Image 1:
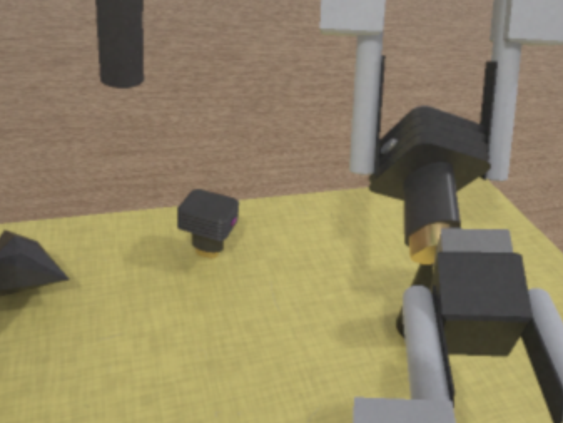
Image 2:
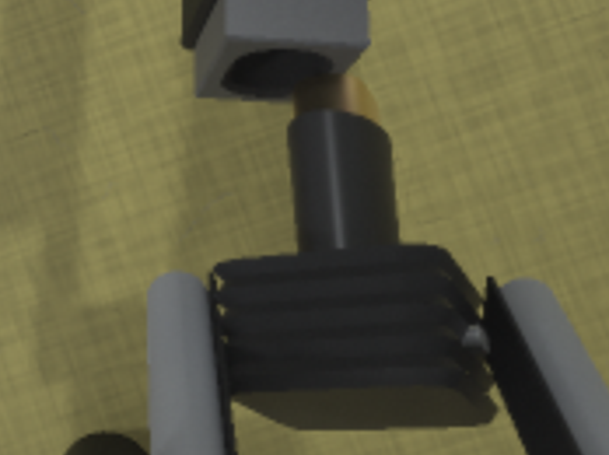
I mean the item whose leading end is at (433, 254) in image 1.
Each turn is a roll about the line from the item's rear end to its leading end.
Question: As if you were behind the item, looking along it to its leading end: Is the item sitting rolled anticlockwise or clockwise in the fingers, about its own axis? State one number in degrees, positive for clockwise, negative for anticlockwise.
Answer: -24
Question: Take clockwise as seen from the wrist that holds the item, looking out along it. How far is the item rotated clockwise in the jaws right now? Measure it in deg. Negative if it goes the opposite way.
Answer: -24
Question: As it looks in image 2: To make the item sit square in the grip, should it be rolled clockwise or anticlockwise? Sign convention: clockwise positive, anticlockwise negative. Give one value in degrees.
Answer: 24
